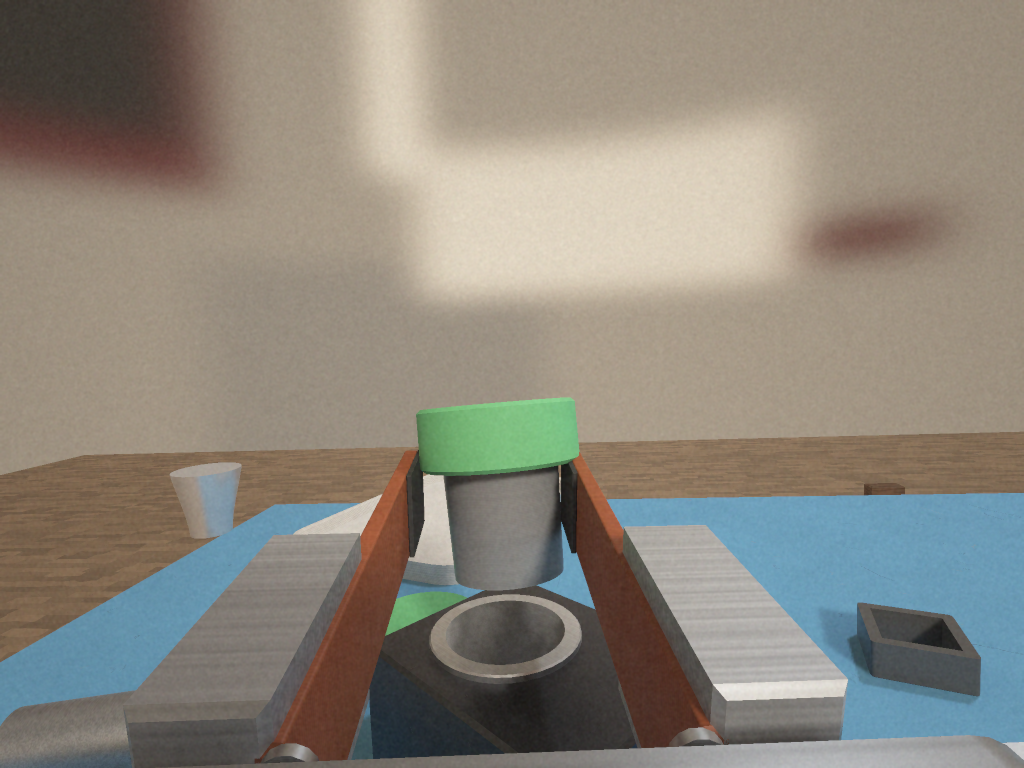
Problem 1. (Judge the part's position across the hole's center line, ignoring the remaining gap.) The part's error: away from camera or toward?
Away from the camera.
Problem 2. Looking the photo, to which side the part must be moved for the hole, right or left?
Left
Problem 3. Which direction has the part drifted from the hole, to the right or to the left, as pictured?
It has drifted to the right.
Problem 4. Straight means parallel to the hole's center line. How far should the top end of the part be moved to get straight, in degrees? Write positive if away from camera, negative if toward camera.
-7°
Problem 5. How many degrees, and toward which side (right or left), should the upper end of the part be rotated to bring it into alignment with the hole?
2° to the right
